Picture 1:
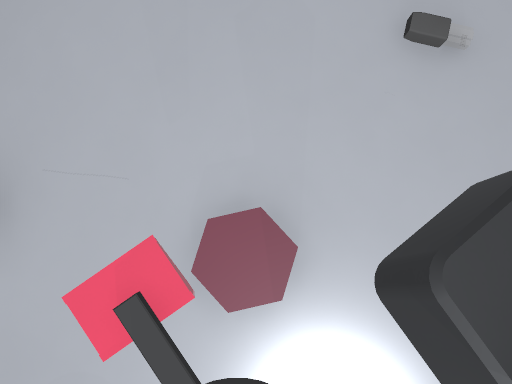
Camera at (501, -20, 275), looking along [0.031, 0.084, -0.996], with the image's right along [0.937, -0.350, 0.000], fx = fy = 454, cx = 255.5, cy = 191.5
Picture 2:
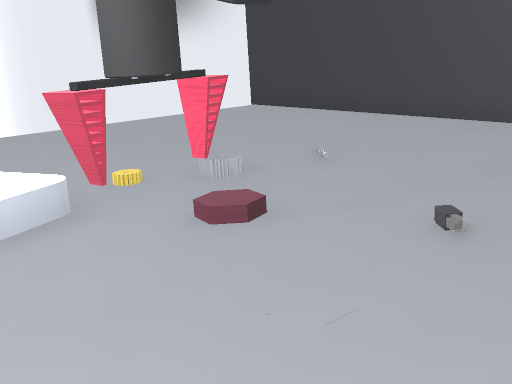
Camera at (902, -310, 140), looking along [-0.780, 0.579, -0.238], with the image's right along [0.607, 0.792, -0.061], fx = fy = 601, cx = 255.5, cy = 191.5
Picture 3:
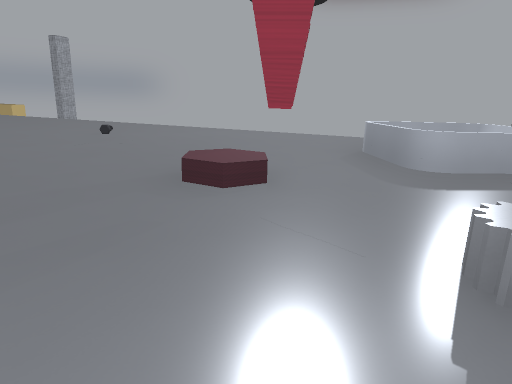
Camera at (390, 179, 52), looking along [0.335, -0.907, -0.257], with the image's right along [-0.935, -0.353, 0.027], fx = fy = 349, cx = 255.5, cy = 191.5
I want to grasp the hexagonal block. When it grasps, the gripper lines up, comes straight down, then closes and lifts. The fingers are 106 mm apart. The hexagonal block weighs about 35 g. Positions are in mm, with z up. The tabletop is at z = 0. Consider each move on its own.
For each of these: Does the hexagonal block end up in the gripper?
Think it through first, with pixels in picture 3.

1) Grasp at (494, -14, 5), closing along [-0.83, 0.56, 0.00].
Open fingertips: (175, 161) and (256, 192)
Their height above the table: 5 mm
Way in: clear.
The fingers overlap it by 10 mm from their tips.
Width at the pads: 53 mm
Once gripped, the pads press on it head-on.
Weight: about 35 g
Center of mass: (226, 165), 17 mm horizontally from the middle of where it's gripped
The pads can hold that.
Answer: Yes.

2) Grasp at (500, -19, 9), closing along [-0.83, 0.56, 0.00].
Open fingertips: (171, 154) and (249, 183)
Their height above the table: 9 mm
Way in: clear.
The fingers overlap it by 7 mm from their tips.
Width at the pads: 54 mm
Once gripped, the pads press on it head-on.
Weight: about 35 g
Center of mass: (226, 165), 16 mm horizontally from the middle of where it's gripped
The pads can hold that.
Answer: Yes.

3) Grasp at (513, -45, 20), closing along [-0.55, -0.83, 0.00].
Open fingertips: (129, 146) and (262, 139)
Their height above the table: 20 mm
Way in: clear.
Between the pads: nothing. They close 5 mm short of it.
Answer: No.

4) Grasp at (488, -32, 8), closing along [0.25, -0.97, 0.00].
Open fingertips: (209, 183) and (239, 154)
Their height above the table: 8 mm
Way in: clear.
The fingers overlap it by 7 mm from their tips.
Width at the pads: 61 mm
Once gripped, the pads press on it head-on.
Weight: about 35 g
Center of mass: (226, 165), 1 mm horizontally from the middle of where it's gripped
The pads can hold that.
Answer: Yes.

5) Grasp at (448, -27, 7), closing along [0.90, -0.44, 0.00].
Open fingertips: (230, 161) and (359, 191)
Their height above the table: 7 mm
Way in: a finger hits the hexagonal block at (222, 151).
Answer: No.

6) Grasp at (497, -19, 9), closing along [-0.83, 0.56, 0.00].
Open fingertips: (174, 154) and (254, 181)
Their height above the table: 9 mm
Way in: clear.
The fingers overlap it by 6 mm from their tips.
Width at the pads: 54 mm
Once gripped, the pads press on it head-on.
Weight: about 35 g
Center of mass: (226, 165), 14 mm horizontally from the middle of where it's gripped
The pads can hold that.
Answer: Yes.
